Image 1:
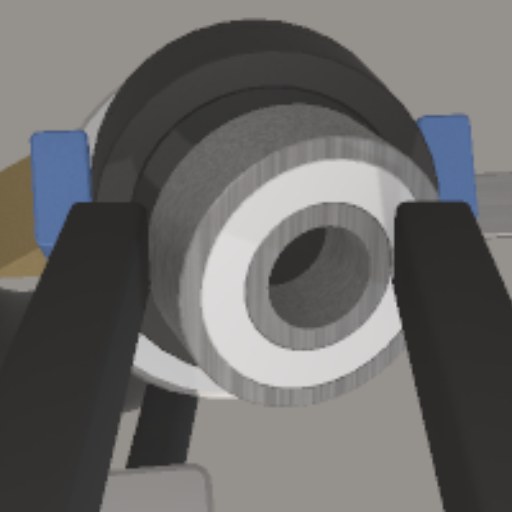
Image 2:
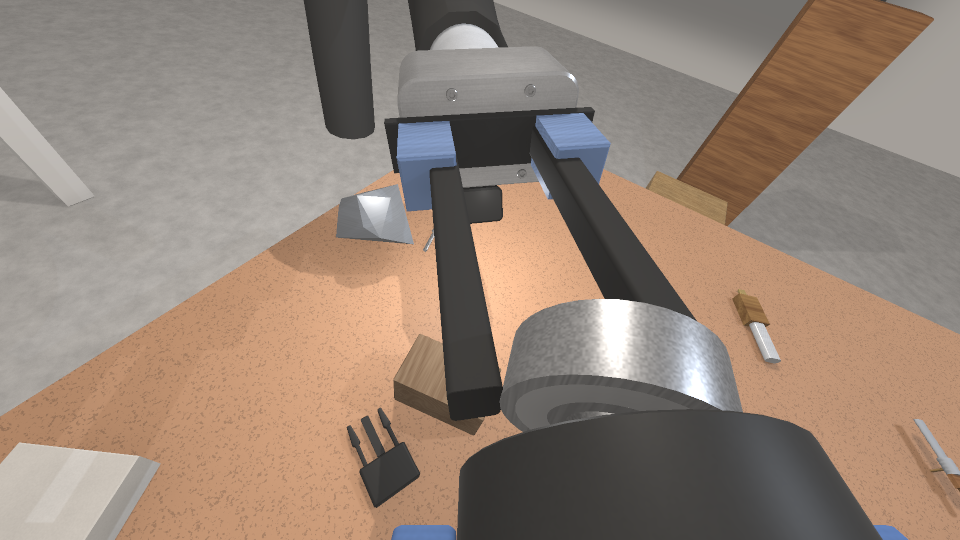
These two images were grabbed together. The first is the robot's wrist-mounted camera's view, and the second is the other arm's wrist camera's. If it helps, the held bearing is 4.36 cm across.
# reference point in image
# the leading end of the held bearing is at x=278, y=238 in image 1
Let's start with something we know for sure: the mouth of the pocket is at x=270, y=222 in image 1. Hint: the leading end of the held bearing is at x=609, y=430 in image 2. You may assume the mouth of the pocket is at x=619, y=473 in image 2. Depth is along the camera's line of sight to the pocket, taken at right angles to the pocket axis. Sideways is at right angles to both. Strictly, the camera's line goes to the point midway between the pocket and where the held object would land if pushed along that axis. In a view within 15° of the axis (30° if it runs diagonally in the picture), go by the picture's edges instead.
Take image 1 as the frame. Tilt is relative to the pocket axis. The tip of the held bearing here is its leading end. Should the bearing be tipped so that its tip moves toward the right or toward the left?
Its tip should move toward the right.
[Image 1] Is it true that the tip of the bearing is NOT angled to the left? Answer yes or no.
no
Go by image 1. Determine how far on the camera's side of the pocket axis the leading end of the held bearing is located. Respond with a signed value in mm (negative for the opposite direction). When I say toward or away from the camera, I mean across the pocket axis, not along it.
0.2
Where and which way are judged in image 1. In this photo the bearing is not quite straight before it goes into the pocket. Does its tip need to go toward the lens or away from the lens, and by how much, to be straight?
Away from the lens, 8°
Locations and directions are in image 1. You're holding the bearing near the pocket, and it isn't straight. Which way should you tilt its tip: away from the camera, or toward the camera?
away
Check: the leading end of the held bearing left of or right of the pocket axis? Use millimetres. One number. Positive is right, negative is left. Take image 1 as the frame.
0.3
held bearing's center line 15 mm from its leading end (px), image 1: x=319, y=277
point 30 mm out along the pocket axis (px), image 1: x=301, y=298
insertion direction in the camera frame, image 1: [-0.17, -0.38, 0.91]
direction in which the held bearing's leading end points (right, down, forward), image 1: [-0.41, -0.40, 0.82]
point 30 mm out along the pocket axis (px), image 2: x=583, y=331
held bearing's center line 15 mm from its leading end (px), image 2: x=610, y=360
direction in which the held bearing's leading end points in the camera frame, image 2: [-0.26, 0.72, -0.64]
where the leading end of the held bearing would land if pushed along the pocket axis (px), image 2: x=620, y=474
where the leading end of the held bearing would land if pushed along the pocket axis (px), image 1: x=271, y=221
